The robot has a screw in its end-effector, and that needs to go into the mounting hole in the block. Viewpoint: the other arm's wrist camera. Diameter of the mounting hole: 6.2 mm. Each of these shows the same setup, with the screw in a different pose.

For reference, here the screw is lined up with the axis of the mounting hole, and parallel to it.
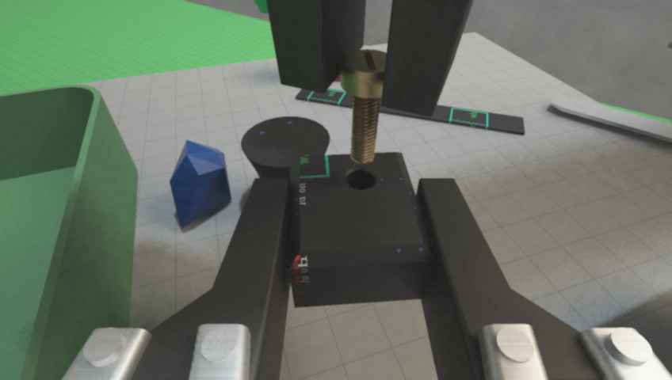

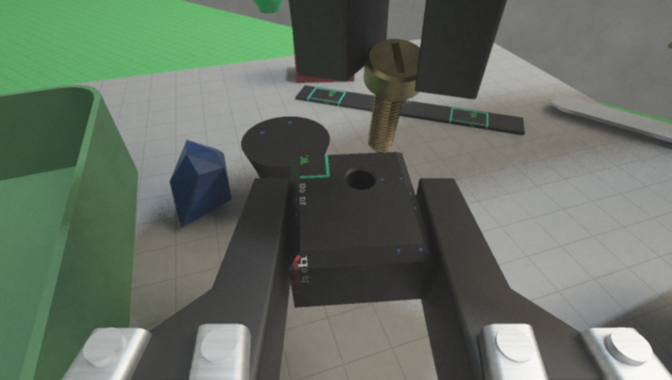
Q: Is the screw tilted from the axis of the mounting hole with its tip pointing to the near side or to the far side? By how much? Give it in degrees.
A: Far side, 14°
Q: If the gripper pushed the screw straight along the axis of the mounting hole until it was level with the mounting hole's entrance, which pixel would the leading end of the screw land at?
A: [375, 178]

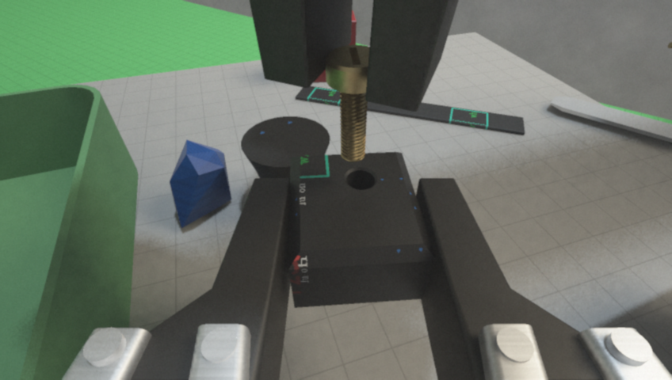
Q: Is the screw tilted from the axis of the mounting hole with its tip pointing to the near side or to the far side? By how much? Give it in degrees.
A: Near side, 1°
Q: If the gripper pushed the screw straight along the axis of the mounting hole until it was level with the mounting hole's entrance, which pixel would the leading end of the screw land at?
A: [351, 179]

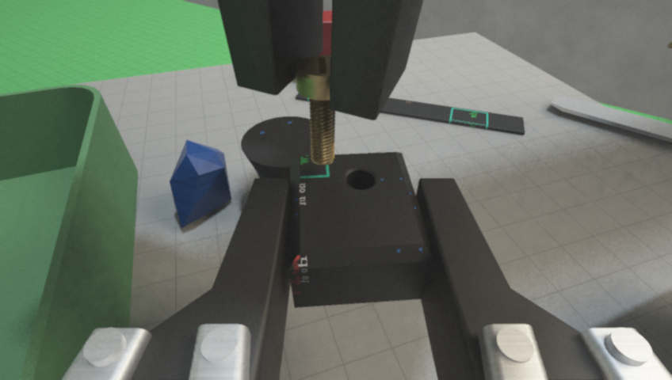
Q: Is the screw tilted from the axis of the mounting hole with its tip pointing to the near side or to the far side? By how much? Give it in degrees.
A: Near side, 2°
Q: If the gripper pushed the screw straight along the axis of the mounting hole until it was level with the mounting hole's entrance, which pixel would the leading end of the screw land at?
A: [323, 172]
